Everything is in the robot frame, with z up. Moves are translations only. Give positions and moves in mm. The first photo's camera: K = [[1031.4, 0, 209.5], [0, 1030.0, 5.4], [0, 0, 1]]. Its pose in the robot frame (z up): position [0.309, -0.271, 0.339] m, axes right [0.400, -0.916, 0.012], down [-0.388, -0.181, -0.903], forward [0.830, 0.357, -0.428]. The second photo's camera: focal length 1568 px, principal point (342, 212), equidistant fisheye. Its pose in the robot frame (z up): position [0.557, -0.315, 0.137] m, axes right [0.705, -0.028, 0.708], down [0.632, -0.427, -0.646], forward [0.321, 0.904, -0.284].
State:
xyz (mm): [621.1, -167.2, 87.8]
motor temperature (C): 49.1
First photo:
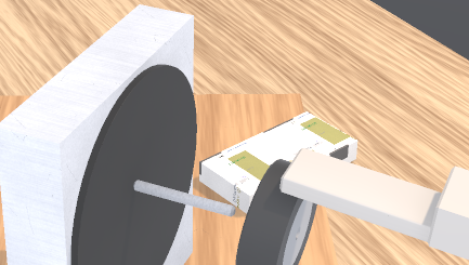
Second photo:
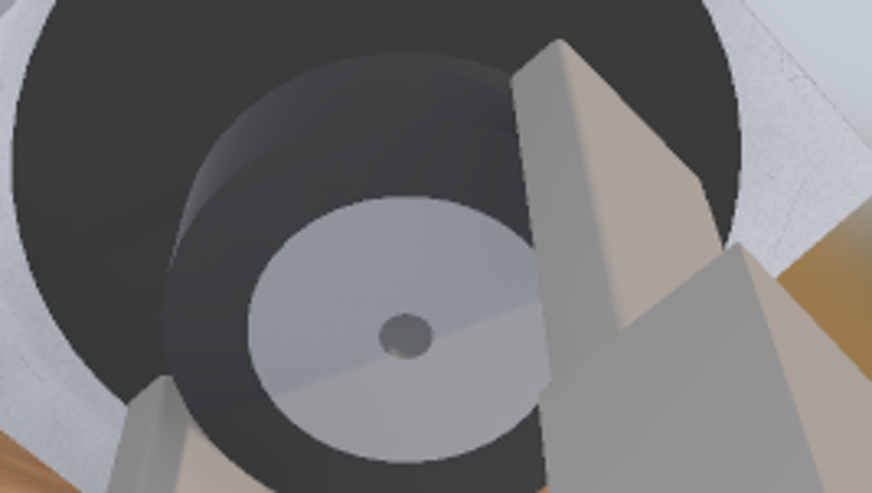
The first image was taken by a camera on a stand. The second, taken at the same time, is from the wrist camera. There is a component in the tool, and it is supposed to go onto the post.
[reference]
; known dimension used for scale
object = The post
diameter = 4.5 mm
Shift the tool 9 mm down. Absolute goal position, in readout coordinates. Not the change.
[621.1, -167.2, 78.8]
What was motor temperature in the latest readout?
49.1 C
